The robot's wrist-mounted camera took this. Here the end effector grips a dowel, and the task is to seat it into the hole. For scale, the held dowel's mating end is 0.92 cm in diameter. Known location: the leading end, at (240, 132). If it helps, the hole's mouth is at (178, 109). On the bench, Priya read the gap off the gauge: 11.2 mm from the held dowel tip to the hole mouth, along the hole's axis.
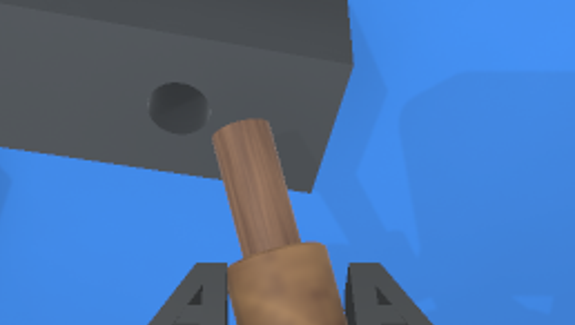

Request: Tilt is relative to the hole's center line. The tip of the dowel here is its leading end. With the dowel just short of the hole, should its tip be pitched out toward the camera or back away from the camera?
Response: Back away from the camera
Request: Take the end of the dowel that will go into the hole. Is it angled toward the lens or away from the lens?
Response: Toward the lens
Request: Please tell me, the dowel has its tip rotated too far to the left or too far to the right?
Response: Too far to the left.
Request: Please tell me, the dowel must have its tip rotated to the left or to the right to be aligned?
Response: To the right.
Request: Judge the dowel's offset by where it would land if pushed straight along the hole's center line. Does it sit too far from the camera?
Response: No.
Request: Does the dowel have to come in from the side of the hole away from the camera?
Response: No
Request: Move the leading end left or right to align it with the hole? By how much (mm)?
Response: 10 mm left
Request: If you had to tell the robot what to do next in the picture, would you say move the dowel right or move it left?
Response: I'd say move it left.
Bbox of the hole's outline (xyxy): [147, 82, 210, 134]
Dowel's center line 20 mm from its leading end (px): (273, 254)
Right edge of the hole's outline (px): (210, 113)
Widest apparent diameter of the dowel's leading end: 59 px
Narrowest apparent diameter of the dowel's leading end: 22 px
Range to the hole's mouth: 12.7 cm
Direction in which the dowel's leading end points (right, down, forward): [-0.25, -0.96, 0.11]
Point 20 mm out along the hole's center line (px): (167, 192)
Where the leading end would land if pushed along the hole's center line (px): (243, 88)
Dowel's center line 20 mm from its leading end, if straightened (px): (235, 226)
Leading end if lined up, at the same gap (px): (172, 153)
